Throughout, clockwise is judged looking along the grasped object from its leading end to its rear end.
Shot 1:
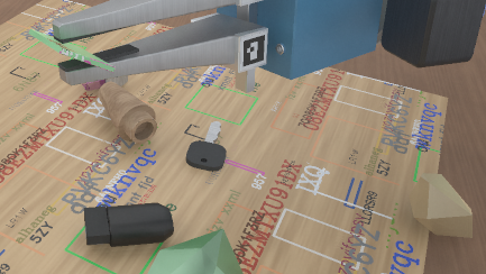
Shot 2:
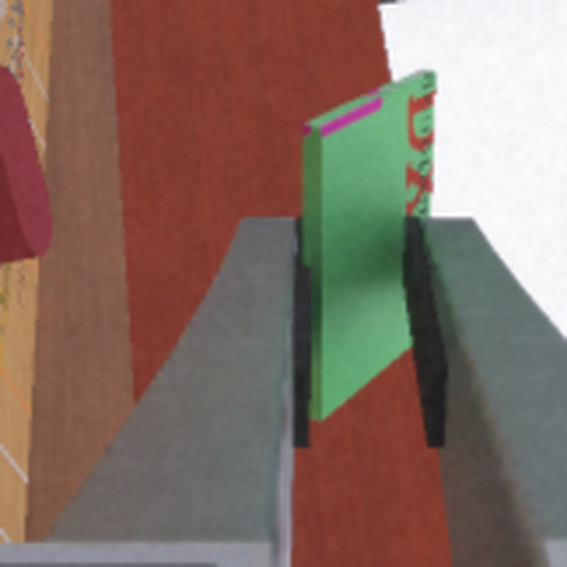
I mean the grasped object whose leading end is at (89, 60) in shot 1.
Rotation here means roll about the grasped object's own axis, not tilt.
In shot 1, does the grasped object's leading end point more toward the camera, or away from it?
toward
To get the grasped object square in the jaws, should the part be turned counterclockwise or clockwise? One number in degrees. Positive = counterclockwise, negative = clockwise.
32
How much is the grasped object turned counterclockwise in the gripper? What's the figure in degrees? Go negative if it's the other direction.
-32
